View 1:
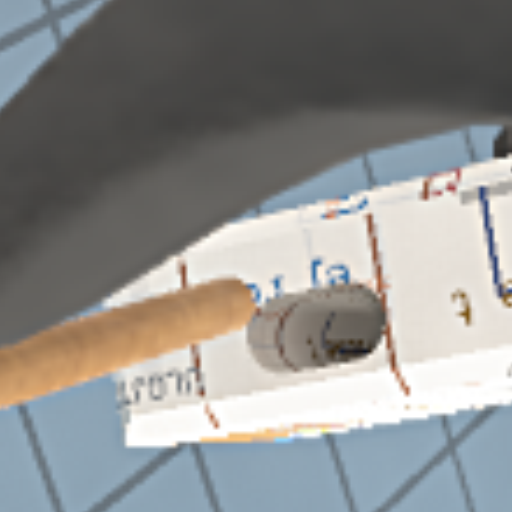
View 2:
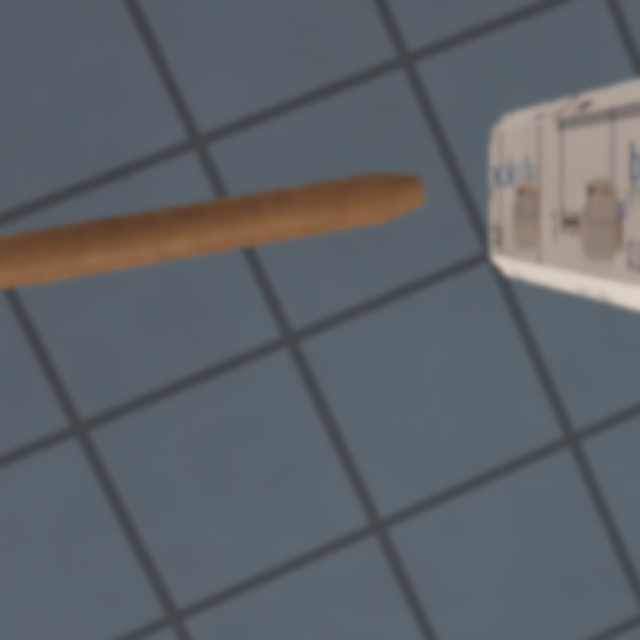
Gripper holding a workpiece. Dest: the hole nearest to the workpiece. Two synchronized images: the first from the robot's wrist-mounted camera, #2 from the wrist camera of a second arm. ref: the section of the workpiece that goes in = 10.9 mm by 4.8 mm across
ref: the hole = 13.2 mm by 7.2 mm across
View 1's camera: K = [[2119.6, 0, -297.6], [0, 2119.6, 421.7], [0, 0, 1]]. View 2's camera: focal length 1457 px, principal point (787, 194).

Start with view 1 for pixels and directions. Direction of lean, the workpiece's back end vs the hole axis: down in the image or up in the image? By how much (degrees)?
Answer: 10.7° down
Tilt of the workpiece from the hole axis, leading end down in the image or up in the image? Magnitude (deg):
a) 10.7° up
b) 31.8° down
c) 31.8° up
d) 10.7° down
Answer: a
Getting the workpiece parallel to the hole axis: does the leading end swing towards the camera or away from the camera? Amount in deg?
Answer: 1.0° away
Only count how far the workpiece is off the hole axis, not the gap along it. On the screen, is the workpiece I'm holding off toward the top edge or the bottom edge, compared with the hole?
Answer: top
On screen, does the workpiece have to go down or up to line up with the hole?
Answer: Down
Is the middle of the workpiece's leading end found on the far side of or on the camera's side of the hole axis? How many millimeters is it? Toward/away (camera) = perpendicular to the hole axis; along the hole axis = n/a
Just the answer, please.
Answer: 4.3 mm to the far side
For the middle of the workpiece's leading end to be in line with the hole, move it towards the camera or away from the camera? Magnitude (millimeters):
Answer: 4.3 mm towards
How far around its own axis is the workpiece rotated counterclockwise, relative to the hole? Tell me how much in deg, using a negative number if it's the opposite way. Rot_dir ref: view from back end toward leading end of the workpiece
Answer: 2.7
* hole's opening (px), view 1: (314, 328)
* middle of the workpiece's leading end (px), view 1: (221, 305)
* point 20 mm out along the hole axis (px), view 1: (210, 322)
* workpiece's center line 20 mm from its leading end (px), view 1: (99, 343)
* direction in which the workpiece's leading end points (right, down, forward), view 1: [0.66, -0.19, 0.72]
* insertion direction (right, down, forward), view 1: [0.65, -0.01, 0.76]
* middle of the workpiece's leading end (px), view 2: (420, 190)
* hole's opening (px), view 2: (524, 215)
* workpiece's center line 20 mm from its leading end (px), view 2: (211, 226)
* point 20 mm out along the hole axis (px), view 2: (316, 216)
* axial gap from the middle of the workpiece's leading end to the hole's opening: 9.7 mm
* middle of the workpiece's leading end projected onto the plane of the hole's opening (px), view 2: (516, 190)
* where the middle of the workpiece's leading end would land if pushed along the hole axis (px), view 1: (270, 309)
